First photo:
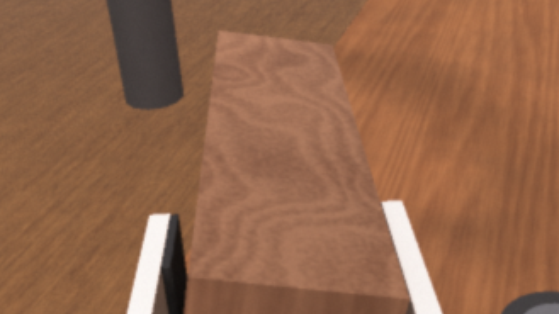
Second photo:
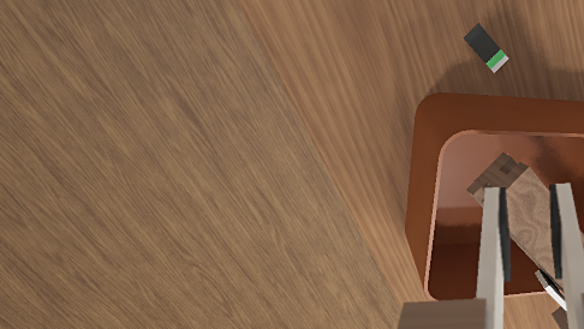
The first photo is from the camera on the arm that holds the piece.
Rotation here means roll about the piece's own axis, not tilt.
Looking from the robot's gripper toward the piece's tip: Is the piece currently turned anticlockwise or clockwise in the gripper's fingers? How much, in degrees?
Clockwise, 11°
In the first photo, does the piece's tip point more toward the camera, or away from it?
Away
